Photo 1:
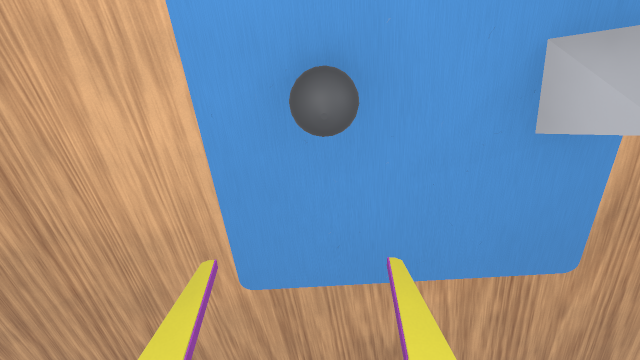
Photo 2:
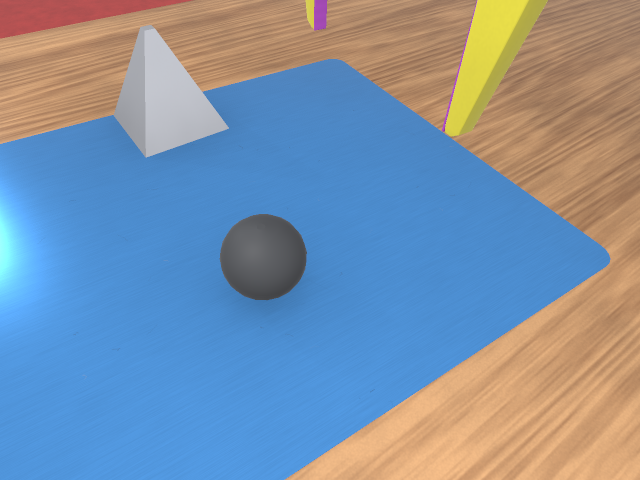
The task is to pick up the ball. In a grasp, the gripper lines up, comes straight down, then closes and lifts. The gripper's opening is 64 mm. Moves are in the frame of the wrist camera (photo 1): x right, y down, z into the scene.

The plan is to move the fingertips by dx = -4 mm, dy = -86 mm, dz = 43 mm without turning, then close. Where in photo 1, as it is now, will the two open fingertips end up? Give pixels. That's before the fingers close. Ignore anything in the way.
(231, 68) and (364, 65)

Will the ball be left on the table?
Yes
